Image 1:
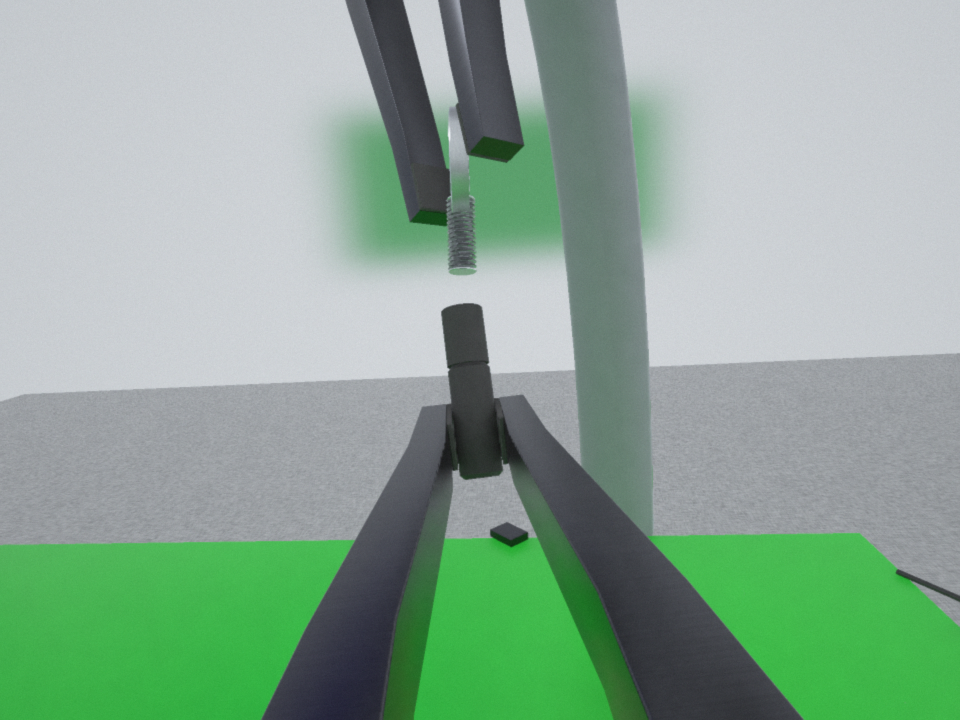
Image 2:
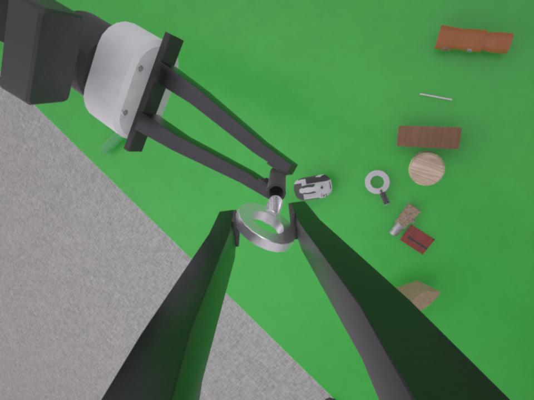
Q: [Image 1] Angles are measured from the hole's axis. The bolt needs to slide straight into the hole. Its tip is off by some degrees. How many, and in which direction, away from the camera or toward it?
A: 5 degrees, away from the camera.
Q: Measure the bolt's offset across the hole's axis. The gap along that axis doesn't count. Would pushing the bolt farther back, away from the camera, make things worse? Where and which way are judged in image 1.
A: Yes
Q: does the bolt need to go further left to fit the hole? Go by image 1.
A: yes
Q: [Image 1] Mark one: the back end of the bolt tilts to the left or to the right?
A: right
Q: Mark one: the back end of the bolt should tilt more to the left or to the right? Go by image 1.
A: left
